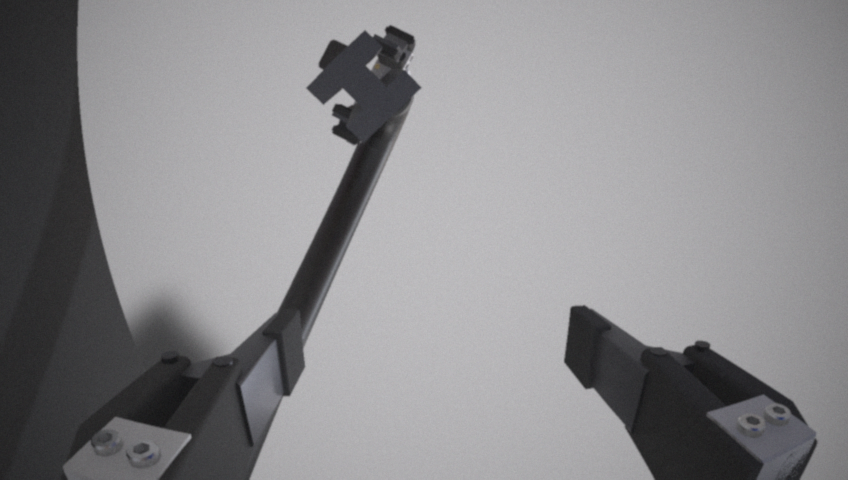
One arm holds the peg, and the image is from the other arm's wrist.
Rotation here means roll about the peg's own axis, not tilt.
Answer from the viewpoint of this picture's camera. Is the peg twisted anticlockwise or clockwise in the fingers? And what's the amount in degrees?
18 degrees clockwise
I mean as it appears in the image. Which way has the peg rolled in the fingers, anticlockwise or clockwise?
Clockwise
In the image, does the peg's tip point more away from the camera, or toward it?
Toward
